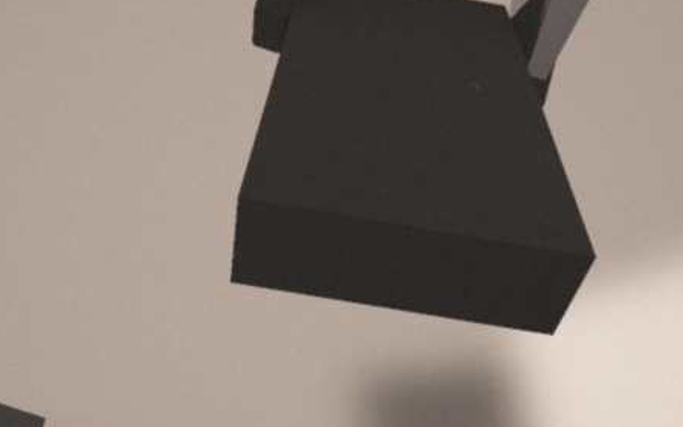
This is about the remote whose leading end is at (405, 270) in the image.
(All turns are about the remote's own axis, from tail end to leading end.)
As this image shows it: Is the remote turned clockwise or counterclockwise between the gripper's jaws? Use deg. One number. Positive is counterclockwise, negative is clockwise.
8

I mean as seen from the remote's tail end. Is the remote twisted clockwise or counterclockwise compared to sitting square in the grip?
clockwise

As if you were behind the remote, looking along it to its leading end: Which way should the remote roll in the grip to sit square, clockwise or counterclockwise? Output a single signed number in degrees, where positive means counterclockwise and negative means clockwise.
8
